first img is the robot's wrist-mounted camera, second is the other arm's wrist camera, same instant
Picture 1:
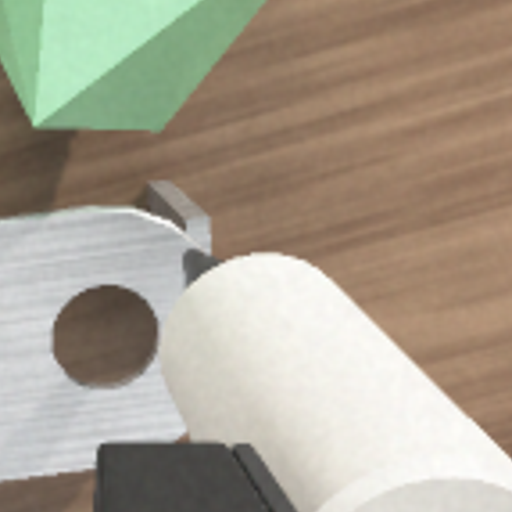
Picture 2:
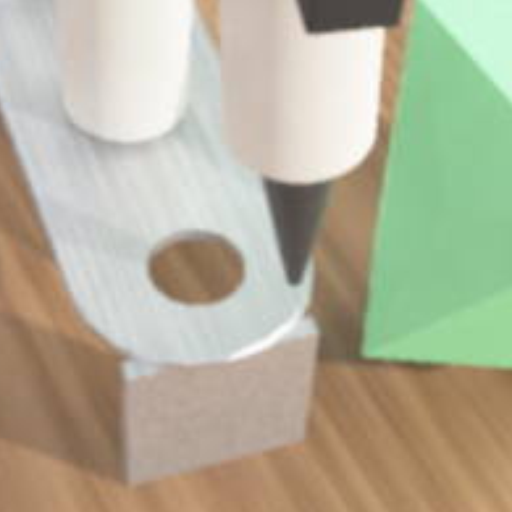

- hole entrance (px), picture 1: [105, 338]
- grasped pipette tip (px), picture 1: [192, 257]
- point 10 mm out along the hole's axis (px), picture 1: [117, 363]
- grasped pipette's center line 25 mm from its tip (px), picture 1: [243, 330]
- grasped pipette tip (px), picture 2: [294, 279]
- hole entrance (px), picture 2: [196, 267]
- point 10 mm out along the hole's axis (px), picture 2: [198, 218]
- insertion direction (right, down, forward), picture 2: [-0.06, 0.53, 0.85]
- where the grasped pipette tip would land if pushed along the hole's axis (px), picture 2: [291, 306]
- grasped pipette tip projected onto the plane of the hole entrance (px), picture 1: [182, 247]
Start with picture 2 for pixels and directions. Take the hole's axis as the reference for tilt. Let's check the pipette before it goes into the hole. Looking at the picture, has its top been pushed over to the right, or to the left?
Left
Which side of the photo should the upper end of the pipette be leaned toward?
The right.
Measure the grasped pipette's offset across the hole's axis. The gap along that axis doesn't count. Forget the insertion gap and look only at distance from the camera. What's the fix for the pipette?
Move it away from the camera.
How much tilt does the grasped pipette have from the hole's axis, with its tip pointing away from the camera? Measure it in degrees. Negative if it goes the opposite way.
1
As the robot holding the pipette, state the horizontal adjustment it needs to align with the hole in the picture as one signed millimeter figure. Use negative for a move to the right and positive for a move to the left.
+13.5 mm
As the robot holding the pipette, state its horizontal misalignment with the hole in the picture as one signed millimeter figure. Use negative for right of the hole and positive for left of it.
-13.5 mm
